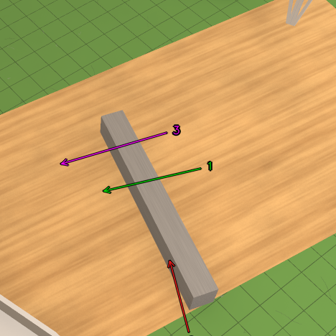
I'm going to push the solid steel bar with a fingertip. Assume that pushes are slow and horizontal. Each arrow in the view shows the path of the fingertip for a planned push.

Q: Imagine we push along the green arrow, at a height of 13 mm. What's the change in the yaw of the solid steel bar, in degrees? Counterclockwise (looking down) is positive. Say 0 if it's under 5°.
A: 29
